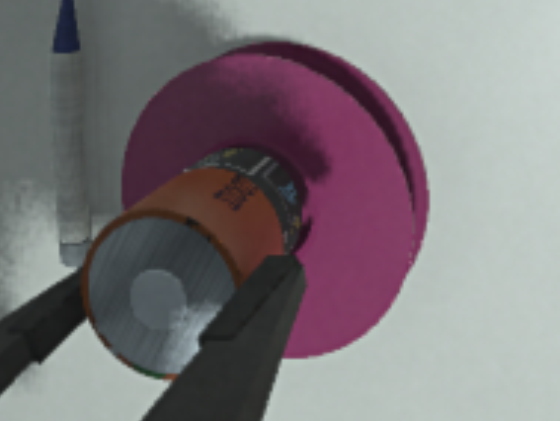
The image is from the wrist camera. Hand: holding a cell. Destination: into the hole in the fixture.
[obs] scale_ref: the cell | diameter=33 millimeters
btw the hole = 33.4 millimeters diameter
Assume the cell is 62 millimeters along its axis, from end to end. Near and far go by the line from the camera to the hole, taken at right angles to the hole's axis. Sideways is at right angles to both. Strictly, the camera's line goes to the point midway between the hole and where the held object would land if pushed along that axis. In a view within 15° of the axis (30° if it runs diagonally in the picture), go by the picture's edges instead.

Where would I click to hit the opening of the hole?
(252, 206)
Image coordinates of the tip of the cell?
(239, 212)
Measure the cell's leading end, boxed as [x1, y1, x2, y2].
[179, 147, 301, 274]
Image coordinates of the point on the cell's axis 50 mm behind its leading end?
(178, 278)
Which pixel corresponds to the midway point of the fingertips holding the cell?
(189, 271)
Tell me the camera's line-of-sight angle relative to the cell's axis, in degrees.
20°
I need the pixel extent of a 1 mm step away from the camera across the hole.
3.3
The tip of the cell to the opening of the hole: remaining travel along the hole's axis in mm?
5.1 mm
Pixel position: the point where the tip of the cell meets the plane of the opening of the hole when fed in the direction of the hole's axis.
(247, 204)
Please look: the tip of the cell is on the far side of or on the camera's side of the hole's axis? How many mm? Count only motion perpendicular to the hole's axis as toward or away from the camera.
far side, 0.8 mm
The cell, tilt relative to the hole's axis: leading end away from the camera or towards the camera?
away
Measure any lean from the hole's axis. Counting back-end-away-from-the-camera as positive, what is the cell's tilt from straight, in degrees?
-13 degrees
